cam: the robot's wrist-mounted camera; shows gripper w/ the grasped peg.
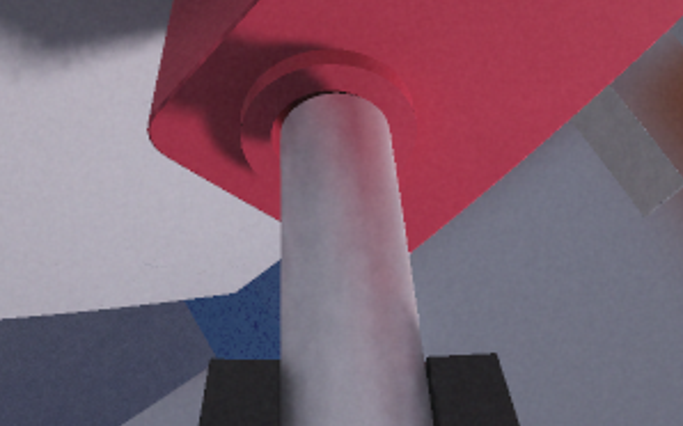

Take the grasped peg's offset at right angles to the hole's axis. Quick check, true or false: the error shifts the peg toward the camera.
True
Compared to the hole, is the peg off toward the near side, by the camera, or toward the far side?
Toward the near side, 3.7 mm.
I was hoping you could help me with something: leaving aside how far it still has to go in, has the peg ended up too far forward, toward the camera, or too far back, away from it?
forward
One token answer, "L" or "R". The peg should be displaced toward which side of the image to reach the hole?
L
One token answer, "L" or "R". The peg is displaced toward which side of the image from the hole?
R
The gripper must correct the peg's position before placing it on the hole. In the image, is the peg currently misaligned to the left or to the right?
To the right
